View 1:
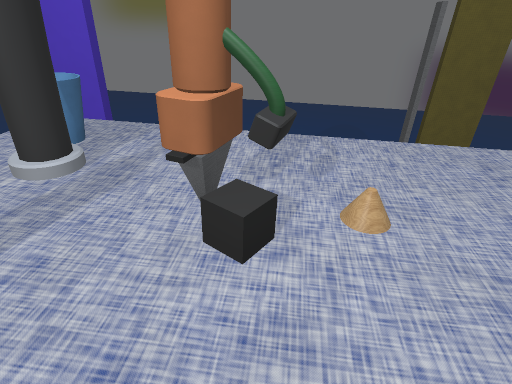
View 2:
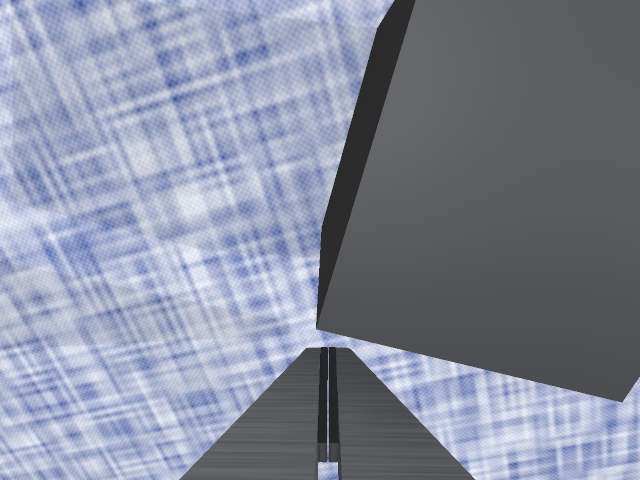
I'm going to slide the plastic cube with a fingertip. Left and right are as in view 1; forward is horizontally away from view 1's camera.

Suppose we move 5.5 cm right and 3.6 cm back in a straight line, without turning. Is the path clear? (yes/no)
no
